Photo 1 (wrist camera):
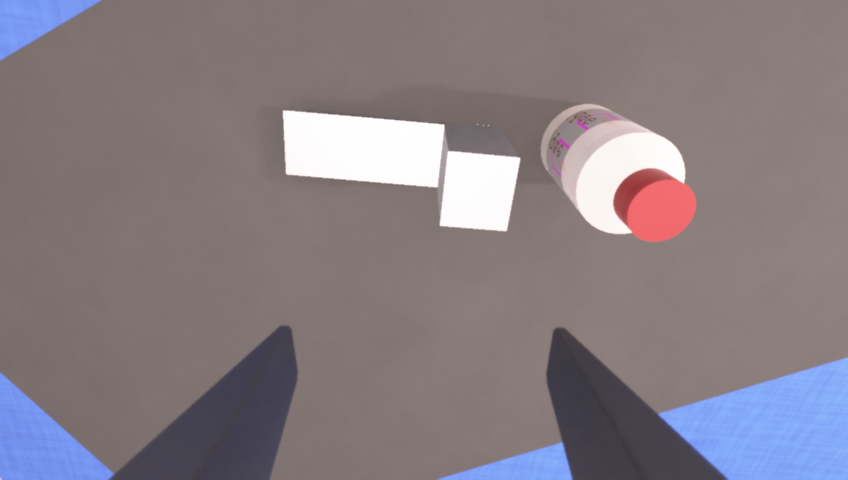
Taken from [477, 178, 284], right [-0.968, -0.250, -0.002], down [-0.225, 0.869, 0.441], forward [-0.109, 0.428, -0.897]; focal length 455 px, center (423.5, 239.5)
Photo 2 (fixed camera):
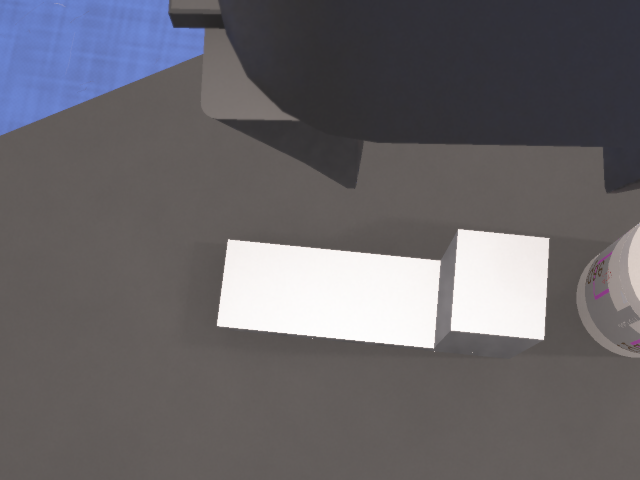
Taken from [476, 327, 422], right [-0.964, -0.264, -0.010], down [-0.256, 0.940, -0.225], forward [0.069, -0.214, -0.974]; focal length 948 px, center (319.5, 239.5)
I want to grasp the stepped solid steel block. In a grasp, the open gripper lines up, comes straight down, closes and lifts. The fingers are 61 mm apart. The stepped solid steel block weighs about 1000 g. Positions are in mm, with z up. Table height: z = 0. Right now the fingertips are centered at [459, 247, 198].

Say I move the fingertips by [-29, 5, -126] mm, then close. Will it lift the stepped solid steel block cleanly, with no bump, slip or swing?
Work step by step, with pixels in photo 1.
Open fingertips: [416, 204] and [538, 205]
Their height above the table: 72 mm
Way in: clear.
Between the pads: nothing. They close 3 mm short of it.
Answer: No
